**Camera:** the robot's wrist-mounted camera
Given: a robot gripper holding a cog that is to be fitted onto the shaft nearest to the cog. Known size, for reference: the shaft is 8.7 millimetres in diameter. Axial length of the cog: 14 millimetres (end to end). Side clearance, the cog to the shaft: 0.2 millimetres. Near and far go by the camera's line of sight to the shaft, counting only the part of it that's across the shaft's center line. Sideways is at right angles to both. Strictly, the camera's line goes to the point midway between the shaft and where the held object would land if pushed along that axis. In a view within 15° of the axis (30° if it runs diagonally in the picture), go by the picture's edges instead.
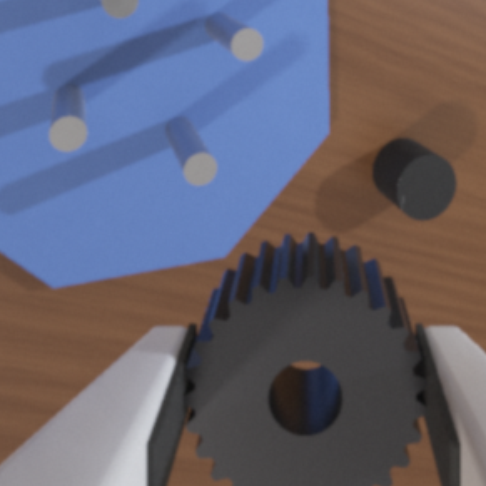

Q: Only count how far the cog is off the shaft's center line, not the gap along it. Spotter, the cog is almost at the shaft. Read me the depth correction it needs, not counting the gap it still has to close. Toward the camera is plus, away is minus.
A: -3 mm
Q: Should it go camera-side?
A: No.
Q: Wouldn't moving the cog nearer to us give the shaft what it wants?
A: No
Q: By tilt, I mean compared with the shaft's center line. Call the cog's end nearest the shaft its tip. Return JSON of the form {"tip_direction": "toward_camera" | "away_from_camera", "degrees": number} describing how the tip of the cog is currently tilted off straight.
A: {"tip_direction": "away_from_camera", "degrees": 12.8}
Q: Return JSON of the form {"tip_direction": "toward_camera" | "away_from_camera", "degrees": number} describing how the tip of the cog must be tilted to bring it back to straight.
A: {"tip_direction": "toward_camera", "degrees": 12.8}
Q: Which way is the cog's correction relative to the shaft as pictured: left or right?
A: Left
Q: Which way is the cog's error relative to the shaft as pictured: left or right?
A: Right
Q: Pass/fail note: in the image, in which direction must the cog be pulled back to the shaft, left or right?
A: Left
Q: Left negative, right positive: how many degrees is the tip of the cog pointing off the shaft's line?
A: 15.7°
